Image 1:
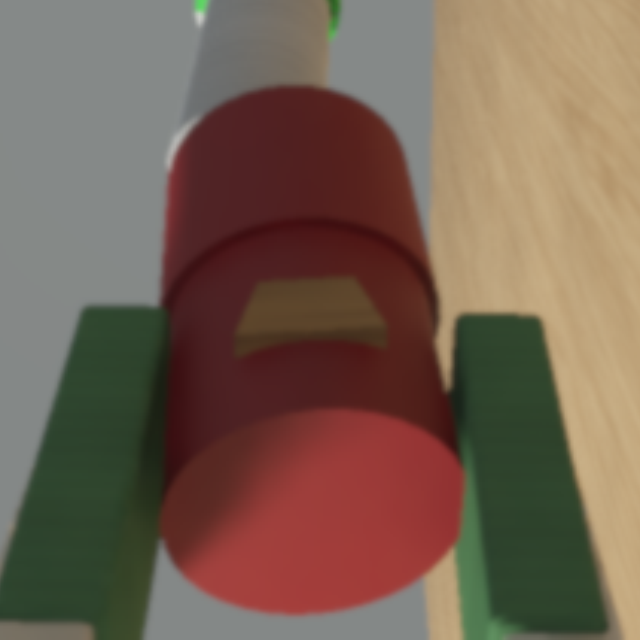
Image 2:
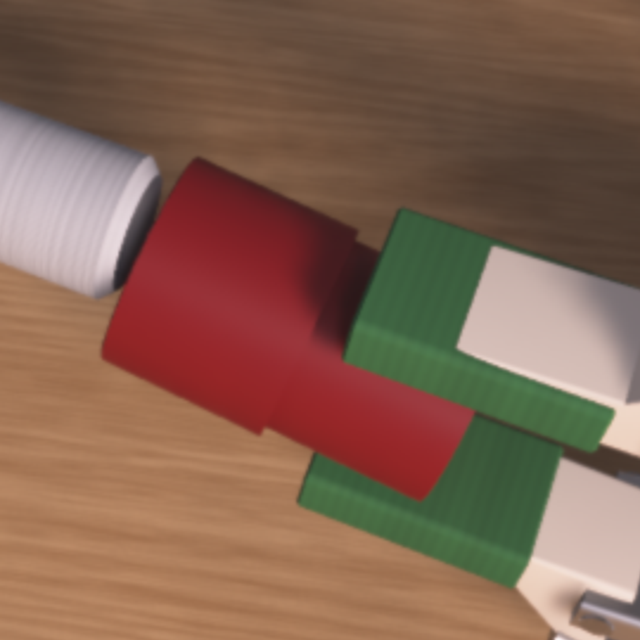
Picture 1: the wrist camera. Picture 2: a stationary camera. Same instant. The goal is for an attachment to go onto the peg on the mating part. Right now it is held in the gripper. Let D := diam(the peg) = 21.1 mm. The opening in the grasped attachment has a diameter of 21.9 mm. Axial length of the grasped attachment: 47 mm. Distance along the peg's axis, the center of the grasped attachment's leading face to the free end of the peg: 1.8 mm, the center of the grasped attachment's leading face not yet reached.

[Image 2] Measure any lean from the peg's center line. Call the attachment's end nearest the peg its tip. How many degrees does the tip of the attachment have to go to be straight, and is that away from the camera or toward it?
4.2°, away from the camera
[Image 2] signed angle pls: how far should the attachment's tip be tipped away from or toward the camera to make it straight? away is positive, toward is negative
+4.2°
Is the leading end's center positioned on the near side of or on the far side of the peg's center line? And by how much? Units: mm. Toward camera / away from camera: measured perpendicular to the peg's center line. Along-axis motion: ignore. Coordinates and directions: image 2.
far side, 5.3 mm
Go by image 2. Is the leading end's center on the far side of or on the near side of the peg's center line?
far side
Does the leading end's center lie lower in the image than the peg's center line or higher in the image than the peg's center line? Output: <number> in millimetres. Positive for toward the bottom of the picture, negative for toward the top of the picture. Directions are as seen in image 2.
2.7
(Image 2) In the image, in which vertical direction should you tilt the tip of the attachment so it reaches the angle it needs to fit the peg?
Down
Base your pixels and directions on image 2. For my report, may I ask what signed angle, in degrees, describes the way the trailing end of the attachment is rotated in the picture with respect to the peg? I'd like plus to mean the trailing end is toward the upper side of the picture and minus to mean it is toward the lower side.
-4.4°
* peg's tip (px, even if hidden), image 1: (245,179)
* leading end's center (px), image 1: (288,182)
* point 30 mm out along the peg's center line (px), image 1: (221,355)
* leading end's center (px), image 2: (149,258)
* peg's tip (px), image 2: (137,233)
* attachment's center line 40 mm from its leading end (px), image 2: (413,382)
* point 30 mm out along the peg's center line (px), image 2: (345,311)
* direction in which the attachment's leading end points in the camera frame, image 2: [-0.89, -0.43, 0.16]
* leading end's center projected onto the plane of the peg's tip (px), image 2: (137,253)
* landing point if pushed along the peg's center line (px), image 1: (289,174)
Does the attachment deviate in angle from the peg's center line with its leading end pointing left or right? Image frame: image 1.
left
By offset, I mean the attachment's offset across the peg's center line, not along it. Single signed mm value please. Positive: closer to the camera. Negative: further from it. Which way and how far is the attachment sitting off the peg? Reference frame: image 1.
1.5
